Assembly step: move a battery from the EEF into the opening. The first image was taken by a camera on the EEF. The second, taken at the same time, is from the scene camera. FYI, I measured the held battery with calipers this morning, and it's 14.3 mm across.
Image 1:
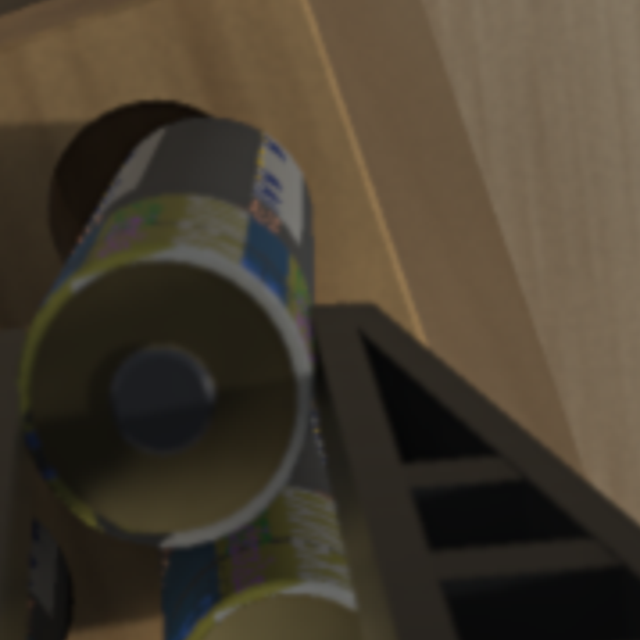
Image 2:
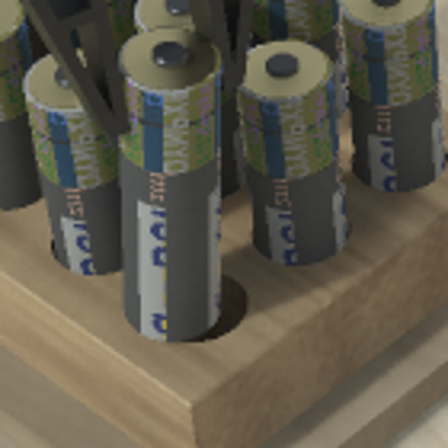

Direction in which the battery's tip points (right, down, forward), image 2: [-0.10, 0.69, 0.71]
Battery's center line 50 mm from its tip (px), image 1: x=163, y=396
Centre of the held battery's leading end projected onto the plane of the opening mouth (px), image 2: x=172, y=313
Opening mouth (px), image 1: x=156, y=207
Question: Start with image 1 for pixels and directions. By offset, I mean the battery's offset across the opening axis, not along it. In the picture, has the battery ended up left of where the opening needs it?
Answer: No
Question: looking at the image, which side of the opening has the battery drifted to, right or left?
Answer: right
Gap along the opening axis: 1 mm
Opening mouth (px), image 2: x=197, y=306
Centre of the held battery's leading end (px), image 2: x=172, y=309
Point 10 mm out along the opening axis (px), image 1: x=158, y=241
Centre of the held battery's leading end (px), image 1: x=211, y=218
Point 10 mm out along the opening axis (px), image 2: x=190, y=259
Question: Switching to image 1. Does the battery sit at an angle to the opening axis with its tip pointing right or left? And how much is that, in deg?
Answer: Right, 5°
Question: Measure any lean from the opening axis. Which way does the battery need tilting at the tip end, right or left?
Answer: Left
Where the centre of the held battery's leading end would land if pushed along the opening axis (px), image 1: x=210, y=216
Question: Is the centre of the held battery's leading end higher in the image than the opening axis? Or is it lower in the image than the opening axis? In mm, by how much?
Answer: Lower, 1 mm
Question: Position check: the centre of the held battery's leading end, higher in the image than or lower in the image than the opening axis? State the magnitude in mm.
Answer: Lower, 1 mm
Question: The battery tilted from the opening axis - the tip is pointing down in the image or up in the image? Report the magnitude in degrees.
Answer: Down, 3°
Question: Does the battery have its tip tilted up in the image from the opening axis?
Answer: No
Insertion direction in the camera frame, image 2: [0.00, 0.70, 0.71]
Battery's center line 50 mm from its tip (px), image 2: x=169, y=58
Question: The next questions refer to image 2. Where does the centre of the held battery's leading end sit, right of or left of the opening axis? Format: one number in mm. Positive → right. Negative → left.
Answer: -4
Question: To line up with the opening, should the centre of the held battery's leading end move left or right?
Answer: Right
